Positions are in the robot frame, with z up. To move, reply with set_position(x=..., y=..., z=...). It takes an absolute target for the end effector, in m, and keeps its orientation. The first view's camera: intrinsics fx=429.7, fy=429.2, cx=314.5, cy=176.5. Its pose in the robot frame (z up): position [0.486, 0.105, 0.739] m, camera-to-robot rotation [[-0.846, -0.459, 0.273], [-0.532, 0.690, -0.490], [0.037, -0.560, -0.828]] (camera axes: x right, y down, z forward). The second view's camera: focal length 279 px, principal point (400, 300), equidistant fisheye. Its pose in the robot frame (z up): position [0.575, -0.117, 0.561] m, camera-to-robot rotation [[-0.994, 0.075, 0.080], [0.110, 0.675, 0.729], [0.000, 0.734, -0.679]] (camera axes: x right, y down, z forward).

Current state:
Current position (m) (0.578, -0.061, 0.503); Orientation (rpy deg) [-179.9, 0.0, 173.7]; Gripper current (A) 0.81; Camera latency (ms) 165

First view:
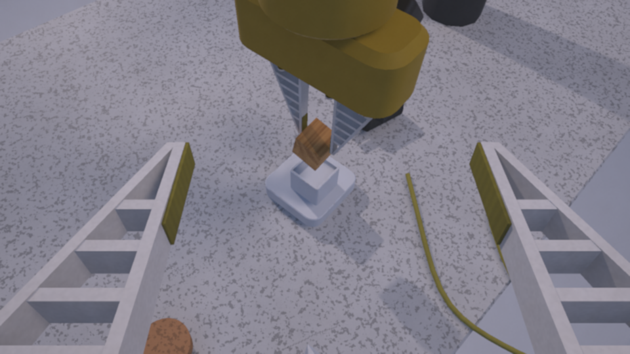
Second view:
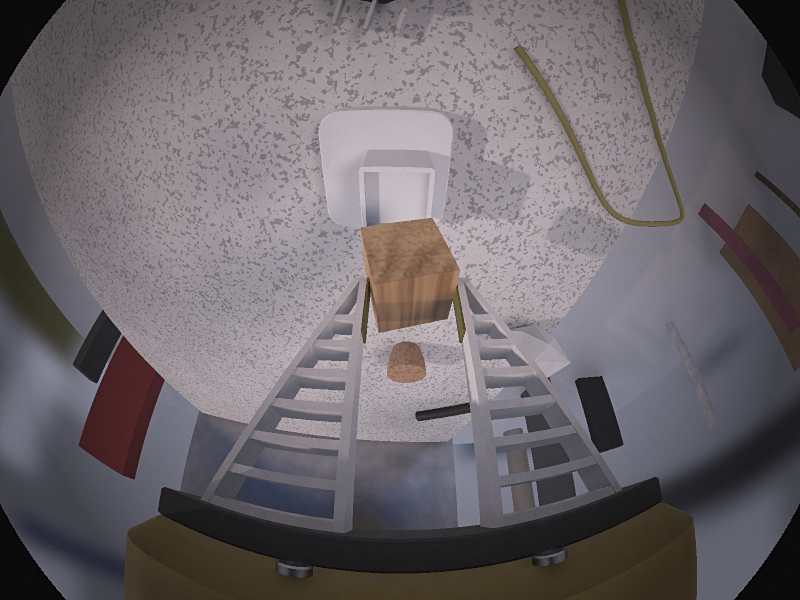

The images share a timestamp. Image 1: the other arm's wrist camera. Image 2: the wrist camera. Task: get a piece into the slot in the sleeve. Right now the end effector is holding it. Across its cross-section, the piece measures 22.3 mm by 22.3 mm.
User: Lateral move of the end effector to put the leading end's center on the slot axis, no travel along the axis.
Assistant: set_position(x=0.578, y=-0.065, z=0.503)
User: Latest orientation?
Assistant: [-179.9, 0.0, 173.7]
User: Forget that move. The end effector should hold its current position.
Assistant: set_position(x=0.578, y=-0.061, z=0.503)
